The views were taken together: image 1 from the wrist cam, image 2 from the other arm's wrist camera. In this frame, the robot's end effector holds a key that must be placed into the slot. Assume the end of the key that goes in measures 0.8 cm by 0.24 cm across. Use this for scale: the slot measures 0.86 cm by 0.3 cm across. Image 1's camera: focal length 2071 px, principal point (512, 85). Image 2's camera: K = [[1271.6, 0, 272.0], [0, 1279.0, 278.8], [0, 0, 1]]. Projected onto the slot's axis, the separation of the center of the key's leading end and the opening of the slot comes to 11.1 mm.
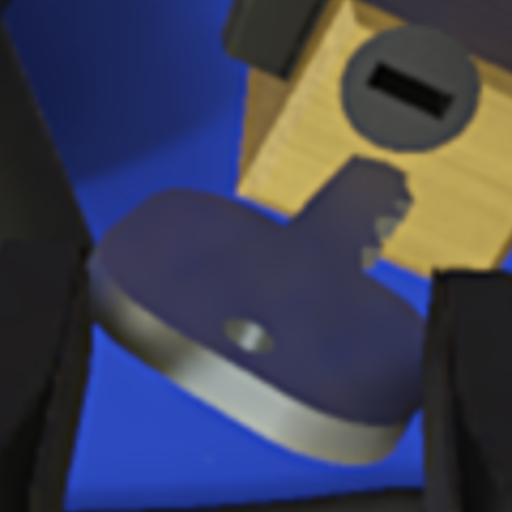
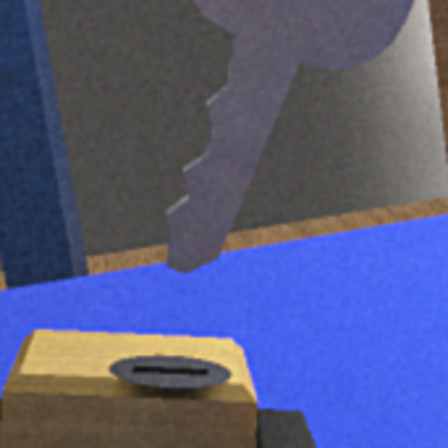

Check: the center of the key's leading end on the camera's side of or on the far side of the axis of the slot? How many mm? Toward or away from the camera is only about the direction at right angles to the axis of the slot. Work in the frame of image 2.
4.3 mm to the far side
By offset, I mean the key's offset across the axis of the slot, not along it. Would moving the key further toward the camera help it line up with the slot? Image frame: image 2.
Yes
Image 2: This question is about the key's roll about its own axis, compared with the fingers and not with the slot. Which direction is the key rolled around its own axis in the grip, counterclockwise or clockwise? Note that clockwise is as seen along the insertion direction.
Clockwise
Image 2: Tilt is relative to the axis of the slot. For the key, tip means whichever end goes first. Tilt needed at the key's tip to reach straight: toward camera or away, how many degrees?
Toward, 3°
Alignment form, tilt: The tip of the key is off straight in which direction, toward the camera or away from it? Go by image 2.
The tip is off straight by 3° away from the camera.
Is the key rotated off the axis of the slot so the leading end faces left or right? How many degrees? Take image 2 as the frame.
18° left
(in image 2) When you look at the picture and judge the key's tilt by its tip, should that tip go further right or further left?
The tip should go further right.
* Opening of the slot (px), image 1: (410, 90)
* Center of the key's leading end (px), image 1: (391, 177)
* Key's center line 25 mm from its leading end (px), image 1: (322, 257)
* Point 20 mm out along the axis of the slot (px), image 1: (416, 186)
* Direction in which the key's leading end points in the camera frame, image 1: [0.17, -0.22, 0.96]
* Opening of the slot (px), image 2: (170, 371)
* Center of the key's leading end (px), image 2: (175, 268)
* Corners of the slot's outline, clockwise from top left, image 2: (133, 365), (207, 369), (208, 376), (132, 372)
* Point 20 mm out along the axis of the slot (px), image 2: (180, 195)
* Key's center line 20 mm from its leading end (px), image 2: (241, 106)
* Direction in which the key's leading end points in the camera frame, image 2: [-0.38, 0.90, 0.21]
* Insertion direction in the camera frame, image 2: [-0.07, 0.98, 0.18]
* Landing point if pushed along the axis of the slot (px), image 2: (170, 361)
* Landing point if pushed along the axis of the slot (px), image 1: (389, 125)
